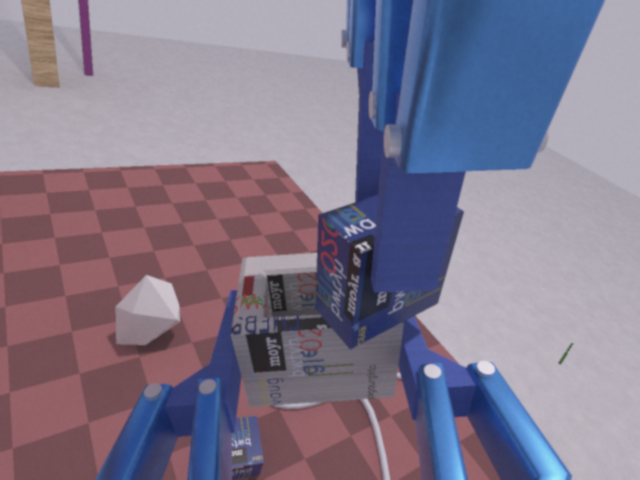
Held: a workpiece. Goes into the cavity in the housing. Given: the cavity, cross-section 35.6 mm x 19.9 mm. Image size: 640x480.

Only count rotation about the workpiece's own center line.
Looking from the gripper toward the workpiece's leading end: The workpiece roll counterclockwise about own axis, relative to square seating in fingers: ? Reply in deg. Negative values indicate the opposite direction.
30
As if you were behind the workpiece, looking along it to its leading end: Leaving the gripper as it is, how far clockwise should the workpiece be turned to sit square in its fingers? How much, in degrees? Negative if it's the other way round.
30
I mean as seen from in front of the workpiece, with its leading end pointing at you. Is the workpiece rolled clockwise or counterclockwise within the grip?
Clockwise
